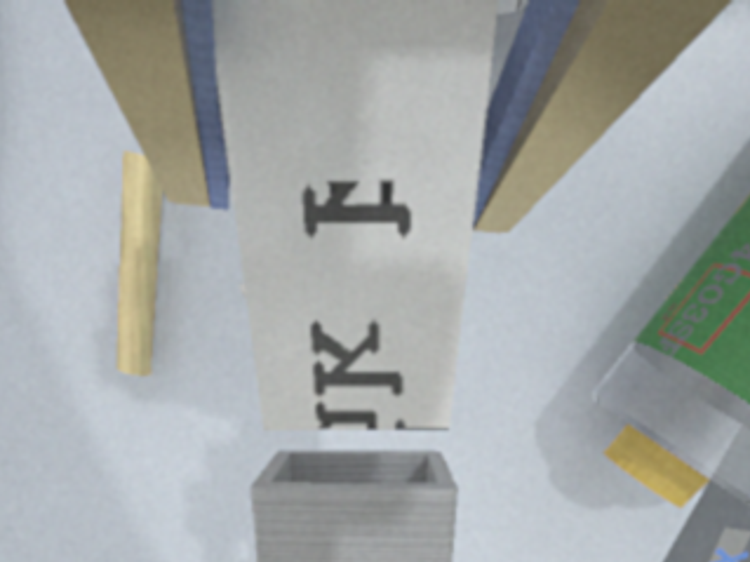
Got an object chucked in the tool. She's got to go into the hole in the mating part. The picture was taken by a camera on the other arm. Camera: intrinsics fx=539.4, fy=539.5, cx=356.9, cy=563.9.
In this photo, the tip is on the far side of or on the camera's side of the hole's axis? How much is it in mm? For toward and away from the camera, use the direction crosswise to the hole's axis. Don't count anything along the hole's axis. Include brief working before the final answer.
Tip at [357, 400], hole at [356, 466]
Gap along the axis ≈ 13.3 mm
Pushed straight in, it lands at [357, 482]
Its miss has a component of 15.7 px towards the camera
Scale that way ≈ 1.51 px/mm
Offset = 15.7 / 1.51 = 10.4 mm
So: Camera's side, 10.4 mm
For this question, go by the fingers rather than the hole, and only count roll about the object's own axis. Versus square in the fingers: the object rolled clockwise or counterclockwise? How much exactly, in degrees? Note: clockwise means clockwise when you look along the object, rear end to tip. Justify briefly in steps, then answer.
Across its tip, its midline runs from [272, 400] to [441, 400]
Square in the fingers, that would run from [272, 405] to [440, 395]
So it's rolled about 8° clockwise
So: Clockwise, 8 degrees
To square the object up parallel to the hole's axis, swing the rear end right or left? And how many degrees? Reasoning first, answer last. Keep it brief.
Tip at [357, 400]
30 mm back along its center line: [355, 164]
If it were straight, that would be at [356, 169]
The difference has a component of 1.0 px left
At about 7.83 px/mm, that's 1.0 / 7.83 = 0.1 mm
Its rear end leans asin(0.1 / 30) = 0° that way
So: 0 degrees
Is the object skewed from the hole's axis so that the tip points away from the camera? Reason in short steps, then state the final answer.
If it were straight, the object would be seen about 82° from end-on
It's seen about 66° from end-on
Its rear end leans 82 - 66 = 16° towards the camera, so its tip points away from the camera
So: Yes
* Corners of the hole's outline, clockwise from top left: [289, 452], [428, 453], [438, 483], [270, 482]
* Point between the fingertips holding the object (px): [345, 204]
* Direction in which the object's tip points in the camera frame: [0.01, 0.75, 0.66]
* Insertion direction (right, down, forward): [0.00, 0.91, 0.42]
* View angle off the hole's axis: 76 degrees
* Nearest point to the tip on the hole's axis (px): [356, 392]
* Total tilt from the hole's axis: 16 degrees
